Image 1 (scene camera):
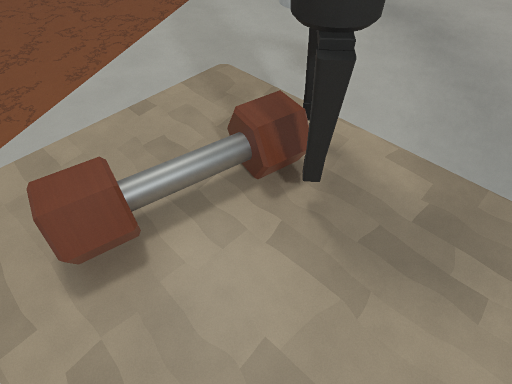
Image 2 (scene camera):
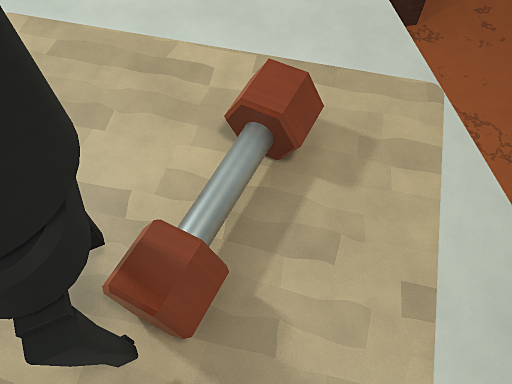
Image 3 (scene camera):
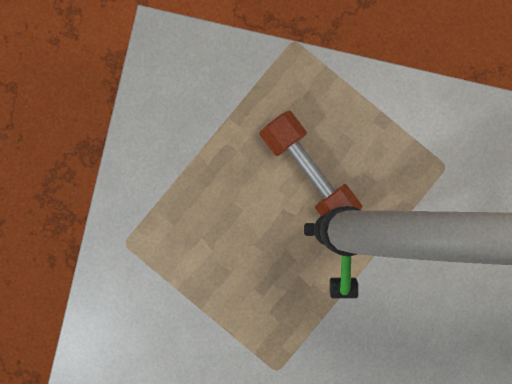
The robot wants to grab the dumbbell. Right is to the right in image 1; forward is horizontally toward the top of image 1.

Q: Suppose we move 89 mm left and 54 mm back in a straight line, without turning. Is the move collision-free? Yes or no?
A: No
